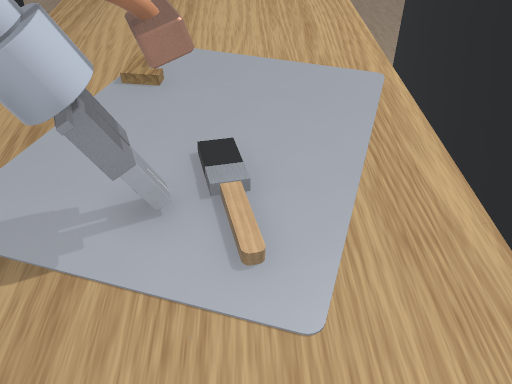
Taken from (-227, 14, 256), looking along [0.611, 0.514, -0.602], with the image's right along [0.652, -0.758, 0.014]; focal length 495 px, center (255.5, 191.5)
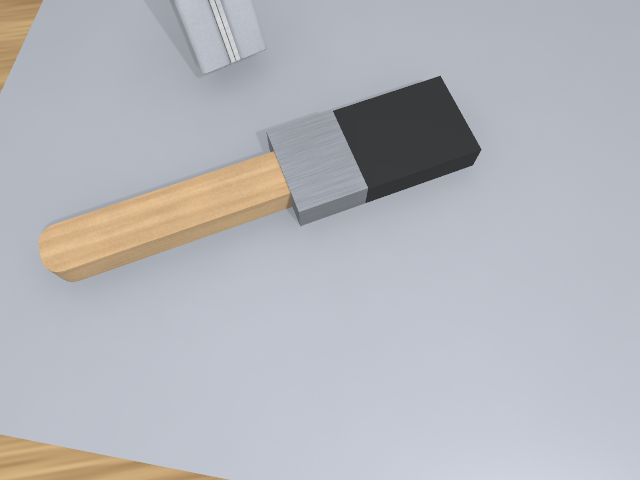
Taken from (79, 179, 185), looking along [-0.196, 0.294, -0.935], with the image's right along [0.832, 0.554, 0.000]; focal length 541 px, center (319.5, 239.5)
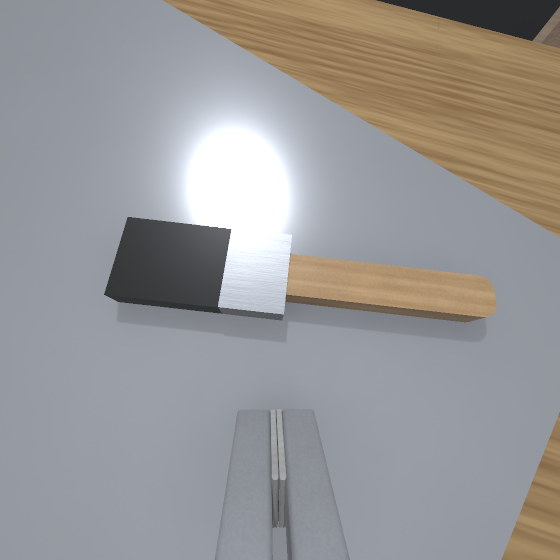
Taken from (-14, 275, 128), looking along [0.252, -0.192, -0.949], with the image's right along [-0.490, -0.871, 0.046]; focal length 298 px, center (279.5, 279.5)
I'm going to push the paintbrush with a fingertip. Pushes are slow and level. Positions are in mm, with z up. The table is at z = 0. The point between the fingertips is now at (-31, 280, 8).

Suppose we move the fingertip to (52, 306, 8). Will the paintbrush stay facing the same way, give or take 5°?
No.

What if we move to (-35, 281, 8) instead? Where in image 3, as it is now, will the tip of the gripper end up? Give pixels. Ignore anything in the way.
(278, 439)

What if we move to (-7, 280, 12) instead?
(244, 367)

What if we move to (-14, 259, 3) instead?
(299, 356)
